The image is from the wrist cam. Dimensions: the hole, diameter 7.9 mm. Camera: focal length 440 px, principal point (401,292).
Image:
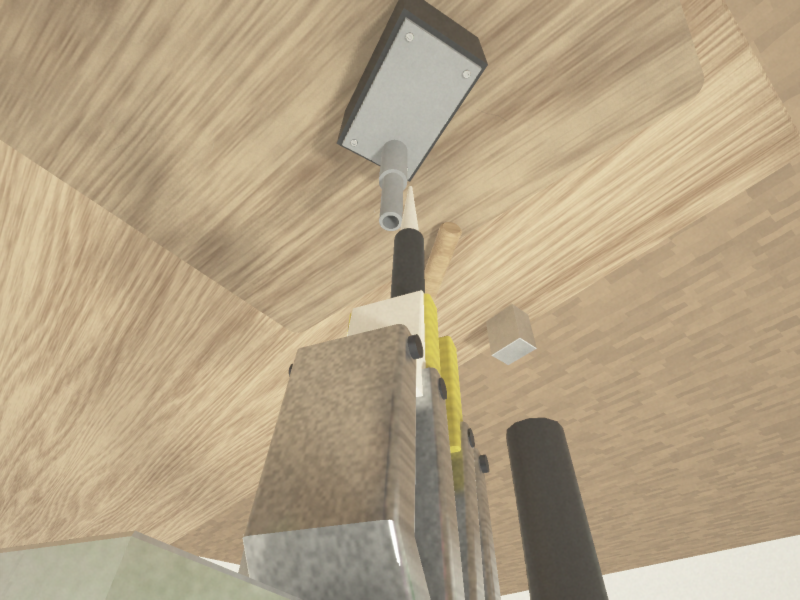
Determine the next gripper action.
Shift the gripped object 8.1 mm left and 27.8 mm away from the camera. Then push it straight in.
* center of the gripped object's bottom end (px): (410,187)
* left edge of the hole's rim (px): (382,221)
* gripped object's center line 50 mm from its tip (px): (408,265)
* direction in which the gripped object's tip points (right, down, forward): [0.03, -0.68, 0.73]
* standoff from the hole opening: 14.2 mm
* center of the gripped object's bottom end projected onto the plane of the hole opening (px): (410,170)
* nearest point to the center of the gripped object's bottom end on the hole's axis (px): (389,240)
